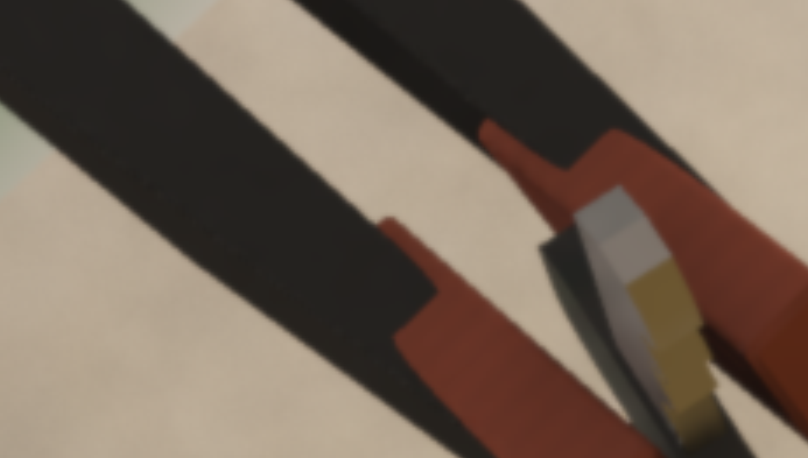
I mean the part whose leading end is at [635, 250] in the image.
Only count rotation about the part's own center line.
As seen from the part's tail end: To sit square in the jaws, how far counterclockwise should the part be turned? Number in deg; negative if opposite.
-12

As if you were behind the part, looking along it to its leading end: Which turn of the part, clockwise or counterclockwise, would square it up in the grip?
clockwise
